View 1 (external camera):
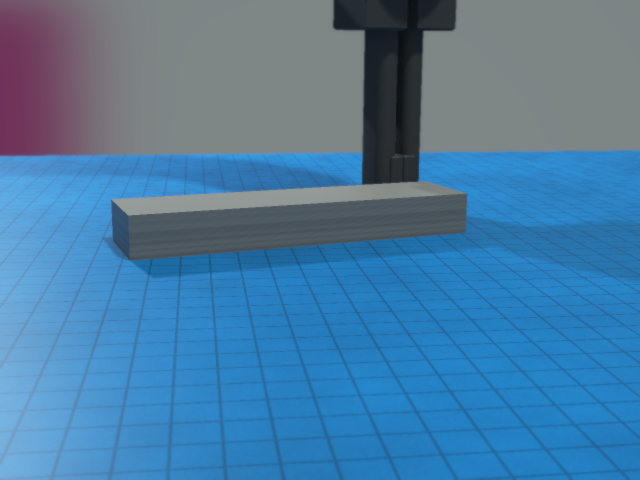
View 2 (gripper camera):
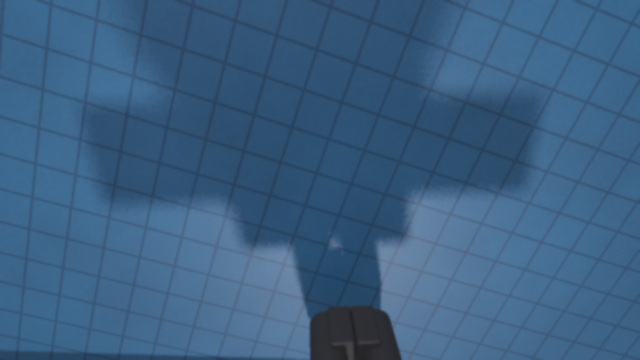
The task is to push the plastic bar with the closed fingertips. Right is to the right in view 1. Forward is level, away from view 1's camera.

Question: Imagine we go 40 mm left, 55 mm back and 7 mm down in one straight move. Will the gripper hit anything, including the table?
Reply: Yes.
